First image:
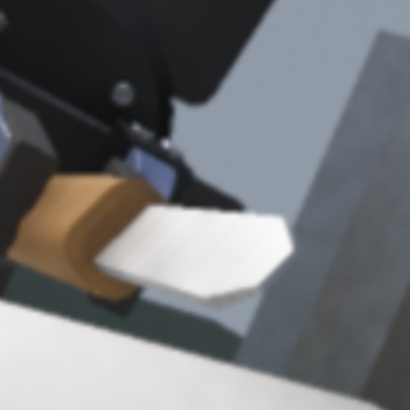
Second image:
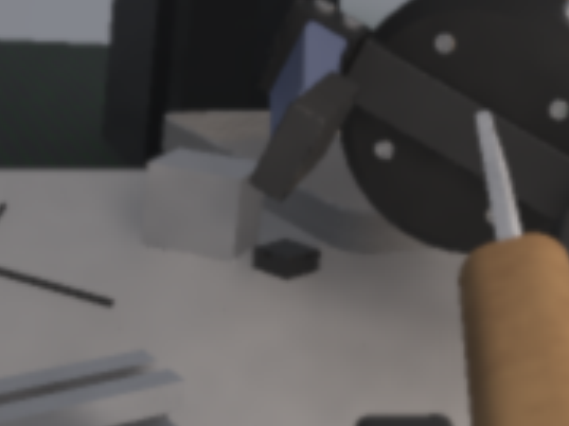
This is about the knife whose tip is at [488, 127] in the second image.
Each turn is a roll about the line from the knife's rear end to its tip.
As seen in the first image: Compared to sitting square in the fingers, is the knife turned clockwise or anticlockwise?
clockwise

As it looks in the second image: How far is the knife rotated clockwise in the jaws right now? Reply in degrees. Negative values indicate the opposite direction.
-19
